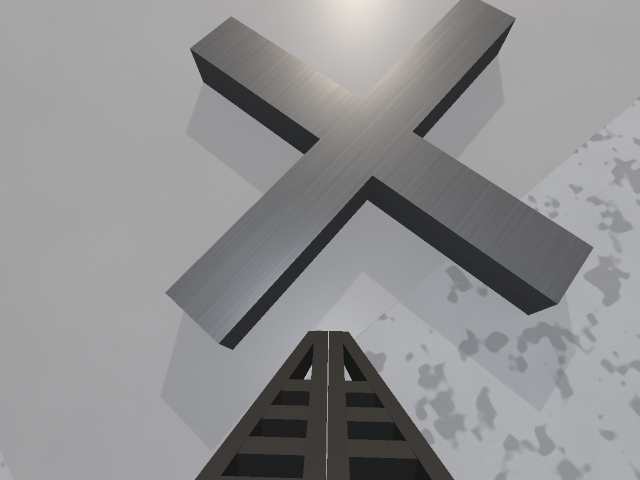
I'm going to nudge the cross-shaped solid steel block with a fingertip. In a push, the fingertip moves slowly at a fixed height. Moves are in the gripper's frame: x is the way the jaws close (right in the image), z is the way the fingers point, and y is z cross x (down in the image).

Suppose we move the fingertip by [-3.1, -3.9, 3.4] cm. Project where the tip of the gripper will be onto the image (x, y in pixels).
[230, 166]

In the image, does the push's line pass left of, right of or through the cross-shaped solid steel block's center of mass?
Left of it

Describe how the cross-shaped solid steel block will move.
It slides, and turns clockwise by about 30° (seen from above).

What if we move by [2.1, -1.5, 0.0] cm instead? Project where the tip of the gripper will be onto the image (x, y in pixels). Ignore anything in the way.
[414, 288]

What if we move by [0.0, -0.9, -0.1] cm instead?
[328, 311]

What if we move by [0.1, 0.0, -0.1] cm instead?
[332, 342]
